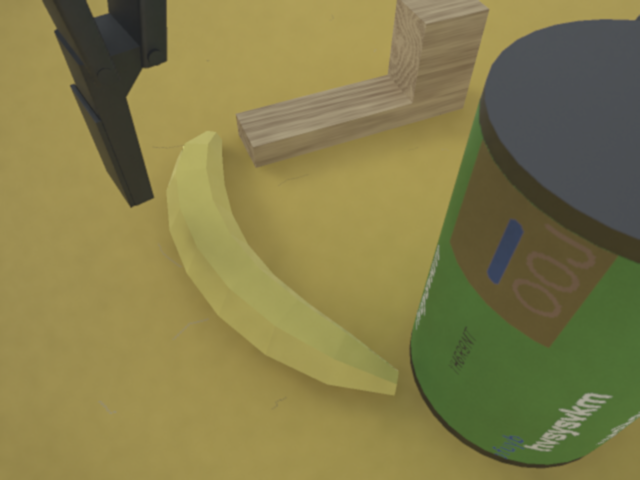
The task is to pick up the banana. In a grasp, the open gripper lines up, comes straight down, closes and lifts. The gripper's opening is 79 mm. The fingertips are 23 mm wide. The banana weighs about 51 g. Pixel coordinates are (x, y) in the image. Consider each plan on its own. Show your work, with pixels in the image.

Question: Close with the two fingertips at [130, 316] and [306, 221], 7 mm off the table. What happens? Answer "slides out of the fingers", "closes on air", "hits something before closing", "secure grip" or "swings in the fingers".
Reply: Way in: clear.
The fingers overlap it by 16 mm from their tips.
Width at the pads: 27 mm
Once gripped, the pads press on it about 5° from head-on.
Weight: about 51 g
Center of mass: [235, 252], 7 mm horizontally from the middle of where it's gripped
The pads can hold that.
Answer: secure grip

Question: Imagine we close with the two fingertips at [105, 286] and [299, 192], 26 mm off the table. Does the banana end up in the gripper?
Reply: Way in: clear.
Between the pads: nothing. They close 3 mm short of it.
Answer: No

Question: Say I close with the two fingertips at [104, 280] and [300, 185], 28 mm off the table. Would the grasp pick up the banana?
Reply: Way in: clear.
Between the pads: nothing. They close 6 mm short of it.
Answer: No.

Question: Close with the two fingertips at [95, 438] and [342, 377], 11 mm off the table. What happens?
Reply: Way in: a finger hits the can at [500, 140].
Answer: A finger hits the can on the way in.
